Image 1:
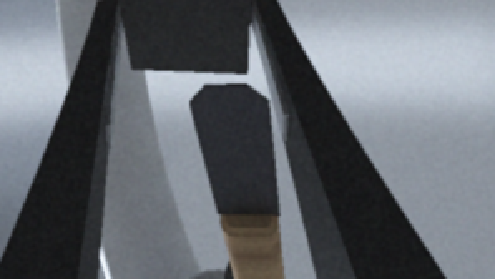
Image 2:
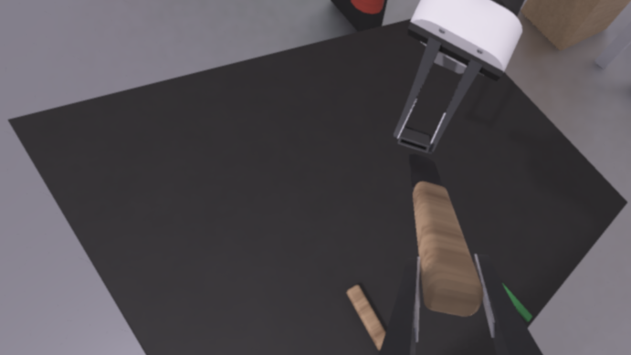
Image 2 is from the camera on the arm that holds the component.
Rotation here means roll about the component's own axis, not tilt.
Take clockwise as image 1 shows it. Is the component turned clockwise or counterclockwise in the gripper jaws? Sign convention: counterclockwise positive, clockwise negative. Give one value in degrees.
21
